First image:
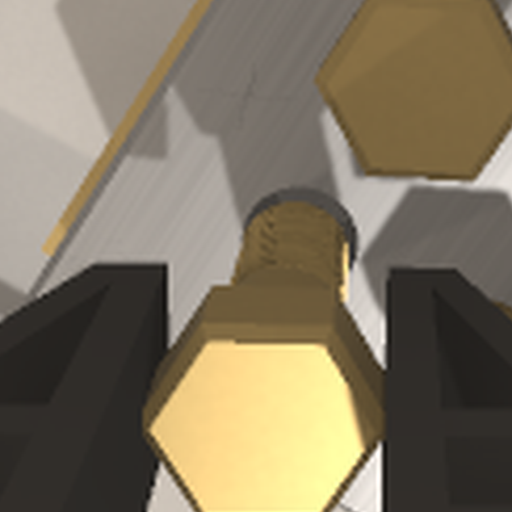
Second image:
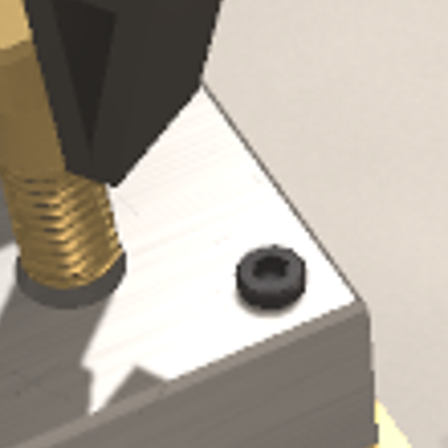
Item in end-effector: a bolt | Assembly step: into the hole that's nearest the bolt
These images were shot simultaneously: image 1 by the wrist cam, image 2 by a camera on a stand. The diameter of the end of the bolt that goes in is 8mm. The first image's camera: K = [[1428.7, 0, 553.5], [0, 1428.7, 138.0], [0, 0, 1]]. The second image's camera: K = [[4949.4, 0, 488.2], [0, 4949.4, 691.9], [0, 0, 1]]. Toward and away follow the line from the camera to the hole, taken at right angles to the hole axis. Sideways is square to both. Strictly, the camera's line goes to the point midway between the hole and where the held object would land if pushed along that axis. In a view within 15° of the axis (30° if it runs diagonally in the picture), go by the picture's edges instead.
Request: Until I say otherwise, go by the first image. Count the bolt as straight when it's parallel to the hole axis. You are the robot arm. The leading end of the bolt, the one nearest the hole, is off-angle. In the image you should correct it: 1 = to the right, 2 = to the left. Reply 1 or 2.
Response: 1
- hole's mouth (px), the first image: [300, 241]
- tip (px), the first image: [295, 249]
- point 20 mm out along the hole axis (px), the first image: [257, 358]
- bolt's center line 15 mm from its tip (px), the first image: [280, 335]
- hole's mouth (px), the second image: [70, 266]
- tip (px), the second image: [70, 254]
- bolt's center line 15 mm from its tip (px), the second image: [38, 114]
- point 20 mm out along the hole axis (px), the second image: [44, 85]
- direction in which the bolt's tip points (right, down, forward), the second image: [0.09, 0.63, 0.77]
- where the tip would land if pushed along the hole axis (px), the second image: [72, 267]
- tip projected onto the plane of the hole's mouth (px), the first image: [298, 241]
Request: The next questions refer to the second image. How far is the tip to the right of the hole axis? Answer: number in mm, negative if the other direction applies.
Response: 0
